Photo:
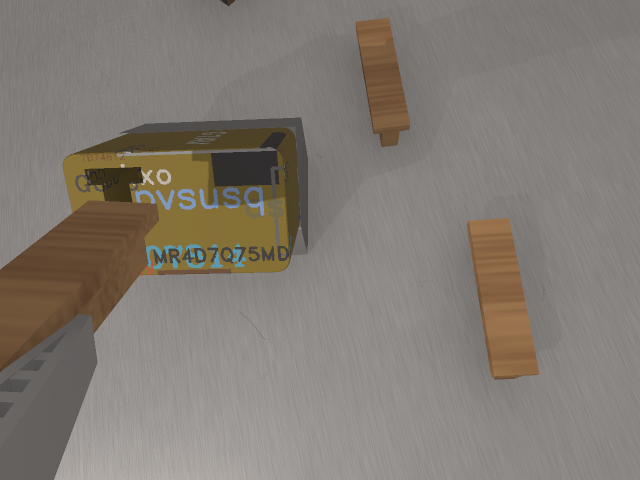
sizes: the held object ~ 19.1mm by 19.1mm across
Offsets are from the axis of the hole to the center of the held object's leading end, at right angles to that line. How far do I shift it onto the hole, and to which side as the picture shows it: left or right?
17.8 mm to the left
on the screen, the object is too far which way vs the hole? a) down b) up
a
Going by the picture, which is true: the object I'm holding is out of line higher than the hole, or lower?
lower
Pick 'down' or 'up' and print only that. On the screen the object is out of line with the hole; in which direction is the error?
down
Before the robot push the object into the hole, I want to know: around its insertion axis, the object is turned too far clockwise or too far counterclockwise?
Too far clockwise
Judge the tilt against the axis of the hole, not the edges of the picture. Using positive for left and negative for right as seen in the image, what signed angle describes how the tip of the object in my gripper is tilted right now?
-2°
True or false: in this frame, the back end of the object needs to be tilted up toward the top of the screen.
True
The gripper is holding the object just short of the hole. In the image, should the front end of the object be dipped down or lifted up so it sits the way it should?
down
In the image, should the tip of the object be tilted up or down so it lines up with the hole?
down
